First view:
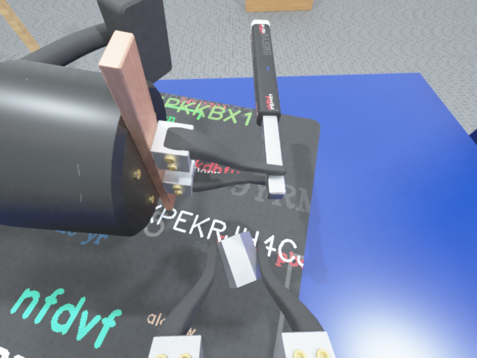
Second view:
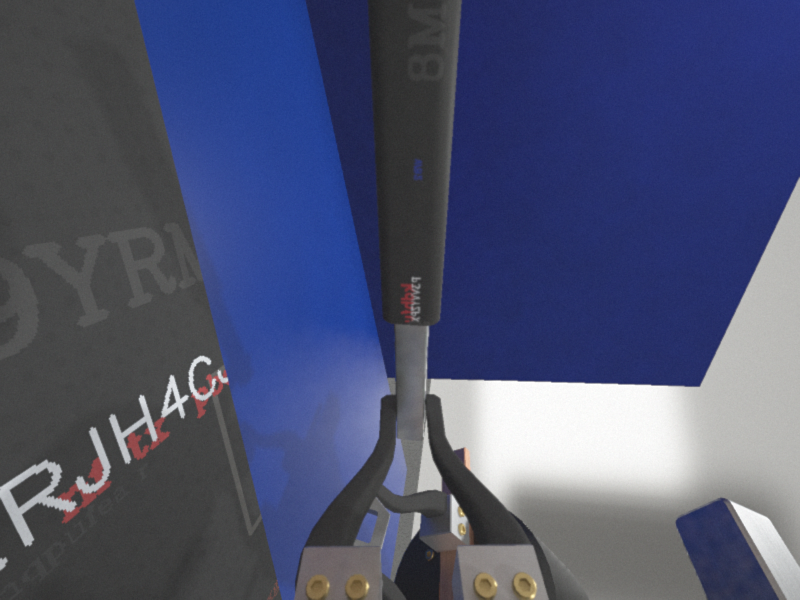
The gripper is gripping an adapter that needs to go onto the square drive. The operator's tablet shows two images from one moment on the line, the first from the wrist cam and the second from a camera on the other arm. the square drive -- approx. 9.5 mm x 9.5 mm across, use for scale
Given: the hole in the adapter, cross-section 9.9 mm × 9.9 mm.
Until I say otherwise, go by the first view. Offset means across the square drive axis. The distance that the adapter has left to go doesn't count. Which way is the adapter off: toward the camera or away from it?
Away from the camera, 12 mm.

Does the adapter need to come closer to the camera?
Yes.

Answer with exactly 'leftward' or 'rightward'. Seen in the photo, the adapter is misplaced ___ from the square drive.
leftward

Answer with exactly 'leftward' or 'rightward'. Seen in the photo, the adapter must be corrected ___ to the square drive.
rightward

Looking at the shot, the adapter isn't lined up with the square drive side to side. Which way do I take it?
Right

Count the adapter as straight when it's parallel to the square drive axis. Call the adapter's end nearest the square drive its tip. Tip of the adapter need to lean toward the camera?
No

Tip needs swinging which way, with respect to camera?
Away from the camera.

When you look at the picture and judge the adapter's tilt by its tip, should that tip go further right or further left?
The tip should go further right.

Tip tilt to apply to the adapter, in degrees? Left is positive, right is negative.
-19°
